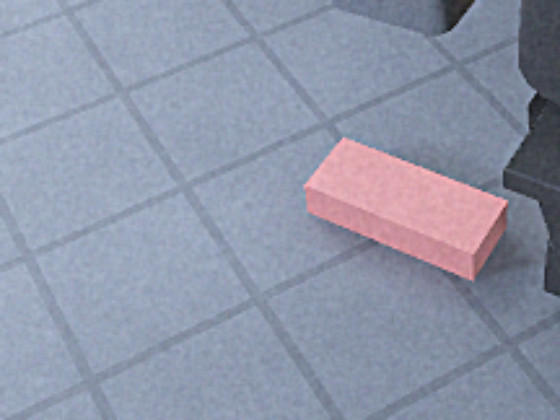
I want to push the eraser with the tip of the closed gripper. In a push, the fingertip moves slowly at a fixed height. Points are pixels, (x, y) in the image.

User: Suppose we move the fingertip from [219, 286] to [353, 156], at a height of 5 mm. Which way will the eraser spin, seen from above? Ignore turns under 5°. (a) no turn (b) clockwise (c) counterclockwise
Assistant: b
